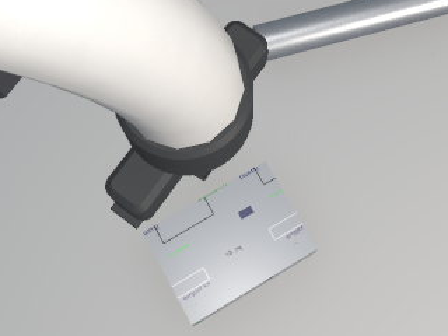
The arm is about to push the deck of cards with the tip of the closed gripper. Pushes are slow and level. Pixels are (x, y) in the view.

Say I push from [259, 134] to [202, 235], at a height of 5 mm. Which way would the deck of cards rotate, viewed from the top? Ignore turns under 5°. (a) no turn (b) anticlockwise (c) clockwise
b

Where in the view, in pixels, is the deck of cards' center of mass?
[230, 242]

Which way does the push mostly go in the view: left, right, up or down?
down
